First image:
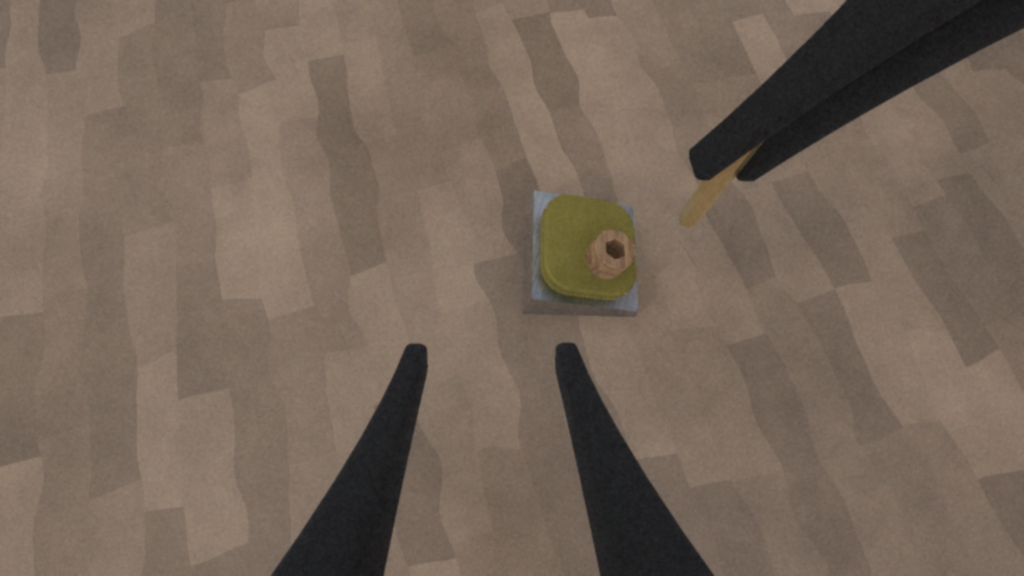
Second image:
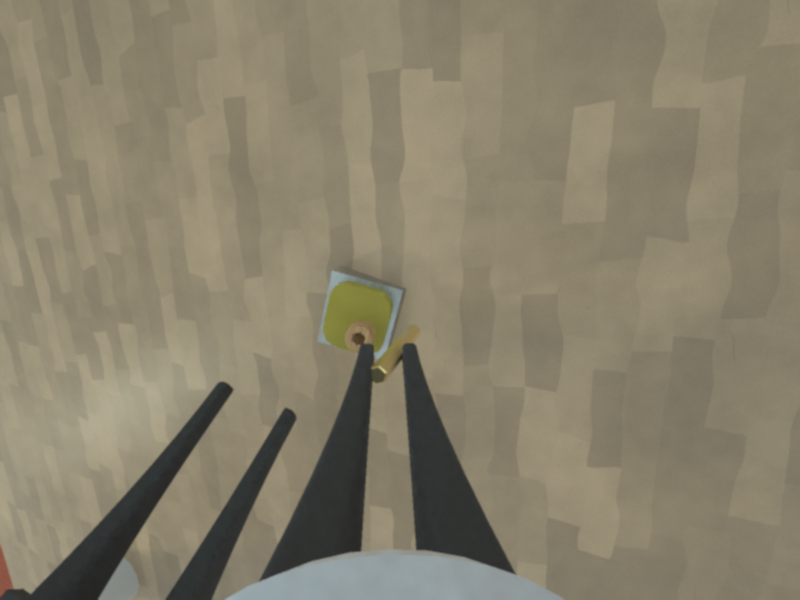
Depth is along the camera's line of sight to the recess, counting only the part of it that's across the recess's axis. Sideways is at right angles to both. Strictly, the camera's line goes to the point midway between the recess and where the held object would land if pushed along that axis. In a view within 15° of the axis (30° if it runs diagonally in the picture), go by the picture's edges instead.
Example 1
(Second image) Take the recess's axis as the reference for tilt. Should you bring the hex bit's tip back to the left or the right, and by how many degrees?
The left, 9.4°

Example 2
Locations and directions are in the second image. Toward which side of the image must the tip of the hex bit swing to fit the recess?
Left

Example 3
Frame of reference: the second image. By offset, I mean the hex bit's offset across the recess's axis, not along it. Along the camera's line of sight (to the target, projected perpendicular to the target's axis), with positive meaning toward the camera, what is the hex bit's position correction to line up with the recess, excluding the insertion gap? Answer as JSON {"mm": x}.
{"mm": -19.5}

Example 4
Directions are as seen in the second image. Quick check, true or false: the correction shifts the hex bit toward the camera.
False

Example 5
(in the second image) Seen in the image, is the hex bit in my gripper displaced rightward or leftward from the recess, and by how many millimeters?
Rightward, 27.8 mm

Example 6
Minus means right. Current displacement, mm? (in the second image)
-27.8 mm

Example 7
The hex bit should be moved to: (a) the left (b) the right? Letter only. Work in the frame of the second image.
a

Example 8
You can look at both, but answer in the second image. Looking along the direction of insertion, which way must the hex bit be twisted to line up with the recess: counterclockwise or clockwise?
clockwise

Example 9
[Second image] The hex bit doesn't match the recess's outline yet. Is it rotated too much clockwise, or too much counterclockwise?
It's rotated too much counterclockwise.

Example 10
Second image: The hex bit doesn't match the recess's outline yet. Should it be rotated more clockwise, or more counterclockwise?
It should be rotated more clockwise.
